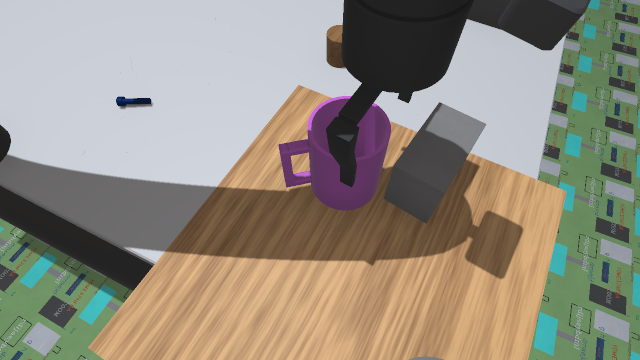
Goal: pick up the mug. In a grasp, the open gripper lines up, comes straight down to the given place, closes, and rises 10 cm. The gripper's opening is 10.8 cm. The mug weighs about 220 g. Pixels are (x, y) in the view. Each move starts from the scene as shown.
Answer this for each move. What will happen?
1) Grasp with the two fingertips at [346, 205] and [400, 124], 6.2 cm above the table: It slips out as the fingers close.
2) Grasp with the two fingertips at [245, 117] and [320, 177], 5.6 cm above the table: A finger hits the mug on the way in.
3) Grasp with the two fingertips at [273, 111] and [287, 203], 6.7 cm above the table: It's held firmly, and lifts cleanly.
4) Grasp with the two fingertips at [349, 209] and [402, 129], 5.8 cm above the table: It slips out as the fingers close.
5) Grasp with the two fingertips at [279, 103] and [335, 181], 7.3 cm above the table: It's held firmly, and lifts cleanly.
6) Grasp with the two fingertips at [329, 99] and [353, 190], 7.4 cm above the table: It's held firmly, and lifts cleanly.
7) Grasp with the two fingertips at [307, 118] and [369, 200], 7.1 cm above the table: It's held firmly, and lifts cleanly.
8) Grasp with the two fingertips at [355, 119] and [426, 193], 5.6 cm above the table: A finger hits the block on the way in.
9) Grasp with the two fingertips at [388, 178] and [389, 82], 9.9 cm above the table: The fingers miss it, and close on air.
